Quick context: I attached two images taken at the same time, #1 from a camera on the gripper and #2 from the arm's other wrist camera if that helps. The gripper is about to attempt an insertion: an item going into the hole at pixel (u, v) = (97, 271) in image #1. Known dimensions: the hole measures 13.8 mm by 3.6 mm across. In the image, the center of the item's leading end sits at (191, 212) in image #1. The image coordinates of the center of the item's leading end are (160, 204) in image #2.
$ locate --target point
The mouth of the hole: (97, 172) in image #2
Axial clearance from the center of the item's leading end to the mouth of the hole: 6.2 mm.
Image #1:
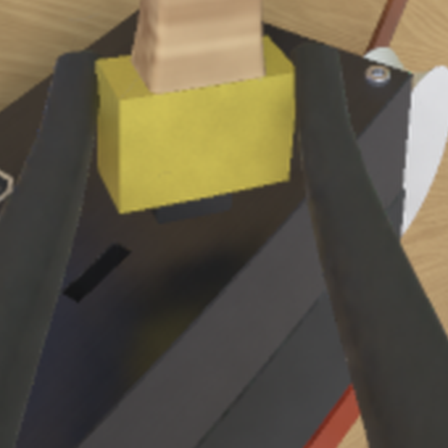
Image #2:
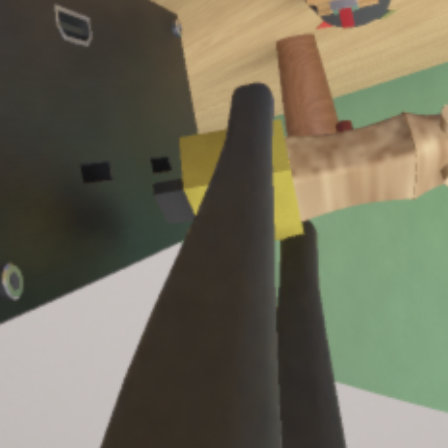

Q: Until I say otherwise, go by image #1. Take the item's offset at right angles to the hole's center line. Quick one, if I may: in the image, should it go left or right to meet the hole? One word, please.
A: left
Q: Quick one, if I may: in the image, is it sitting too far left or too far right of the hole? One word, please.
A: right
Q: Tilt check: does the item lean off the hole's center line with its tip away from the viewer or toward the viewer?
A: Toward
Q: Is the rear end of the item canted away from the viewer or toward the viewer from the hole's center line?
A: Away
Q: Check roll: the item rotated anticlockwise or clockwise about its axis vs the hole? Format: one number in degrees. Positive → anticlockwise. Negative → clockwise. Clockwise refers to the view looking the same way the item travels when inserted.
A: -33
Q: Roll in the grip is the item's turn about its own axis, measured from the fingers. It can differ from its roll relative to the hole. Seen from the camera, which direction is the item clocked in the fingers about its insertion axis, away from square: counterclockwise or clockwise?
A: counterclockwise
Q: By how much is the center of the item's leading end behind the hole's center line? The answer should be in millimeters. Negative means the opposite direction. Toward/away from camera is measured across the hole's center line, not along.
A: 4.7
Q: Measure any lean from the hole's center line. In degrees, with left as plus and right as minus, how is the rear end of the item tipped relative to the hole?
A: -7°
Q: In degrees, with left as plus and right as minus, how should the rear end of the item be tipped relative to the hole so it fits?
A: +7°
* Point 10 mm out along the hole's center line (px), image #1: (88, 230)
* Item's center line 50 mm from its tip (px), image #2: (394, 160)
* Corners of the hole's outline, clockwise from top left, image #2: (80, 164), (109, 161), (112, 179), (83, 183)
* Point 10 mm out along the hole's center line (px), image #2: (144, 163)
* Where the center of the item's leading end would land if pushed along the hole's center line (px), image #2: (134, 208)
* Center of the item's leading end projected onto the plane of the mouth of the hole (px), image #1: (194, 237)
